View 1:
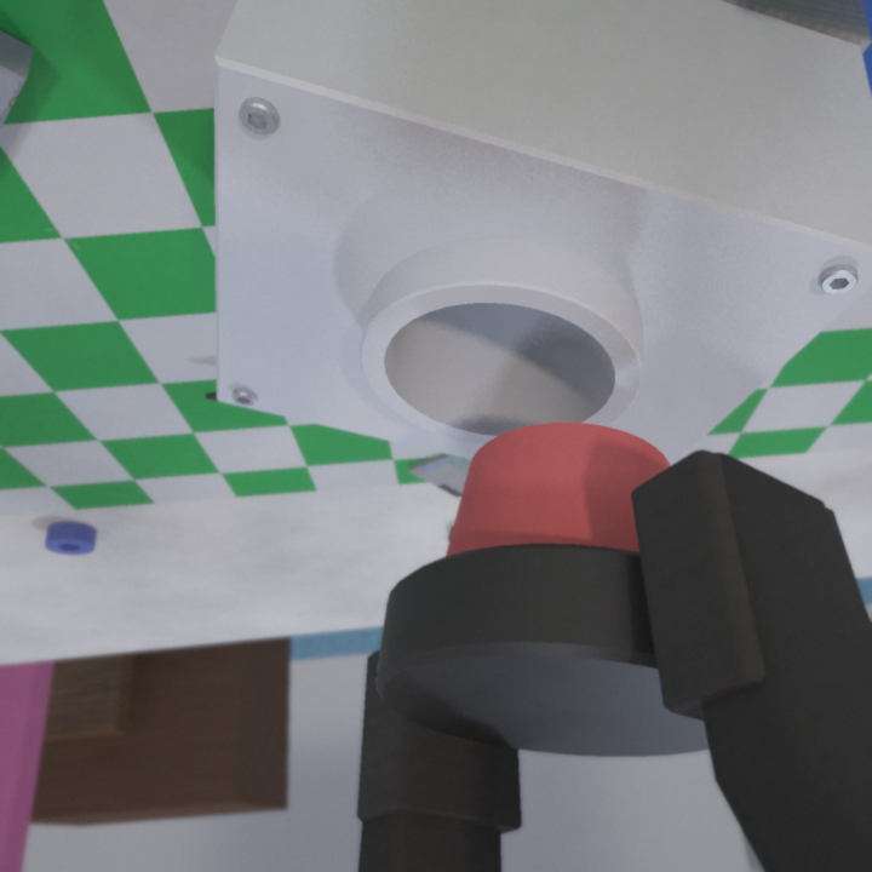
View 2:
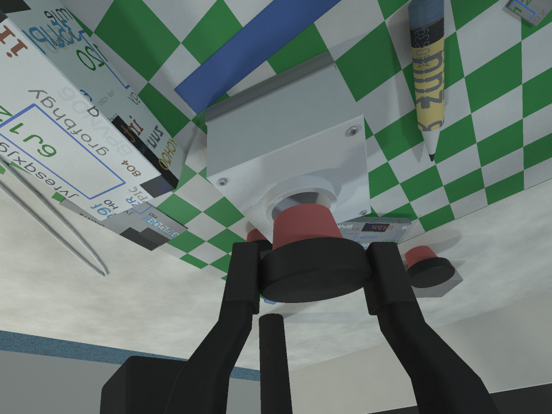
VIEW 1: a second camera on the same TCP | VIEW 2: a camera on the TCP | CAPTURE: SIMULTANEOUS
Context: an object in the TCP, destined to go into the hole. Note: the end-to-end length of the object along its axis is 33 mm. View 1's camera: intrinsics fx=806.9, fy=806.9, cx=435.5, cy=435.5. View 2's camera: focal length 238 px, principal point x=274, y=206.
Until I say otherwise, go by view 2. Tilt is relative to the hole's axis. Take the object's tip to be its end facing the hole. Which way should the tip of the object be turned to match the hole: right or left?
Left
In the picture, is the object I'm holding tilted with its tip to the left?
No
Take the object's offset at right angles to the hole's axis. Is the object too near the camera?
Yes
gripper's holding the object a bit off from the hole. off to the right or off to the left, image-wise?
to the left
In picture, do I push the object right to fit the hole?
Yes
